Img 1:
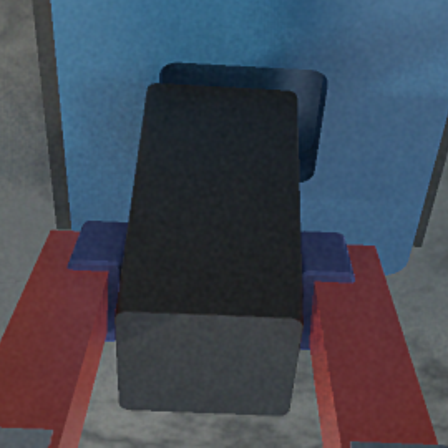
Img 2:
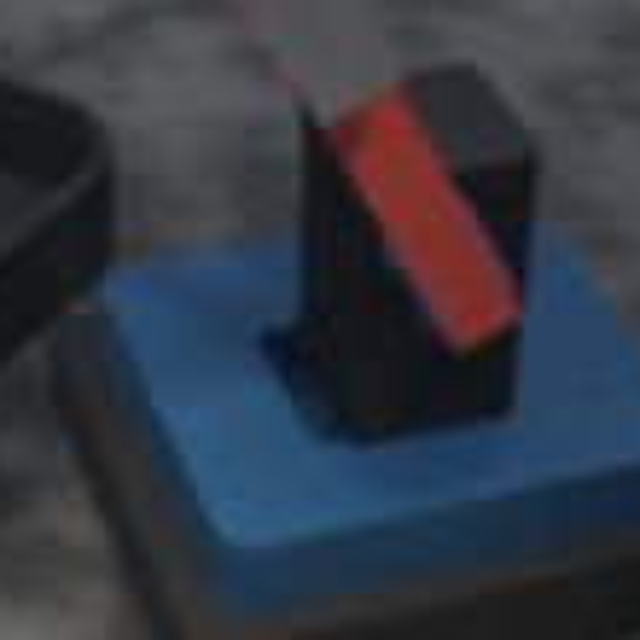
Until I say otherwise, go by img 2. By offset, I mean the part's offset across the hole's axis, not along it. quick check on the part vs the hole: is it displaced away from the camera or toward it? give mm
toward the camera, 2.0 mm

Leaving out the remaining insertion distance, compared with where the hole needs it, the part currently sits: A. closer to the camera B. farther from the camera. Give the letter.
A

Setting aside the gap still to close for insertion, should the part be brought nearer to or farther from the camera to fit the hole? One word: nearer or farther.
farther

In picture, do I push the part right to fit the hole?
No

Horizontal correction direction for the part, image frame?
left
